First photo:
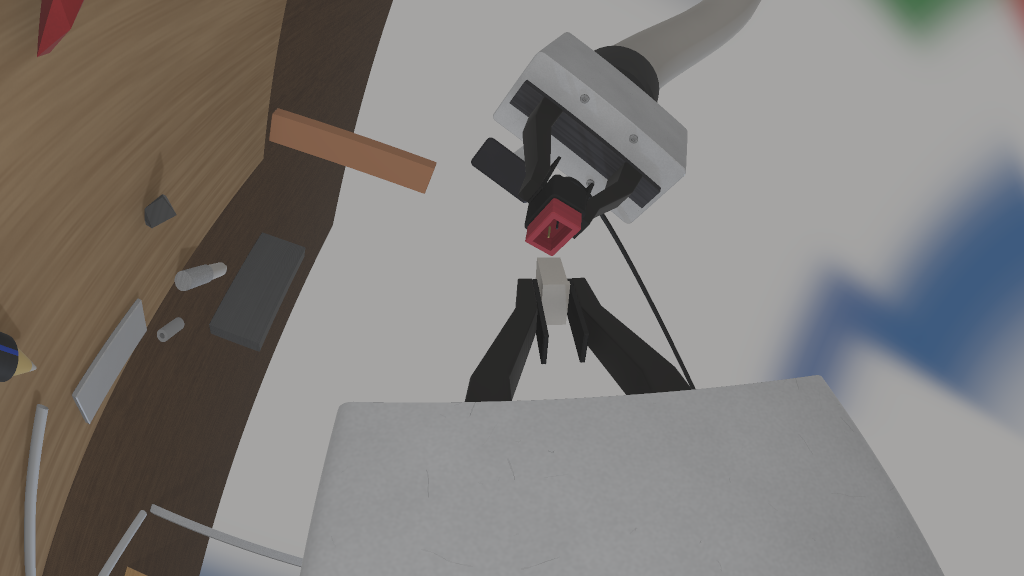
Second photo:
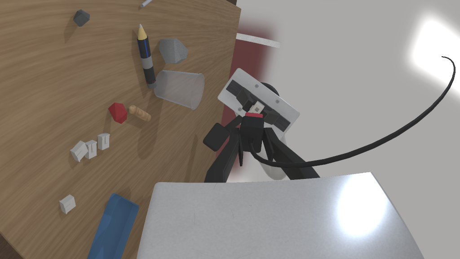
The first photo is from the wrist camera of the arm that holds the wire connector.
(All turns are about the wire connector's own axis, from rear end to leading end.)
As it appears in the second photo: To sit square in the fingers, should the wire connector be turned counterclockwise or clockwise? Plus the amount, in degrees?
0°
